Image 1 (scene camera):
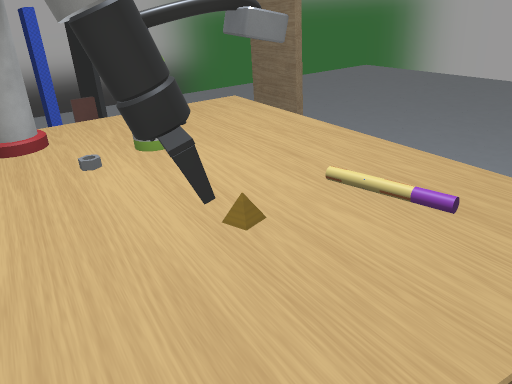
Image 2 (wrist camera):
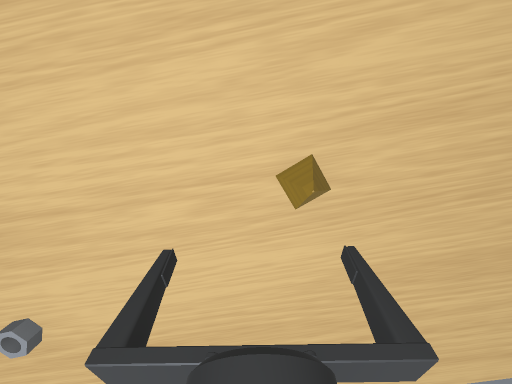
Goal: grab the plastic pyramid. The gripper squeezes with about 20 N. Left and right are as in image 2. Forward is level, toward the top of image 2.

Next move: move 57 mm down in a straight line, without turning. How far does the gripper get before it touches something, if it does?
About 35 mm
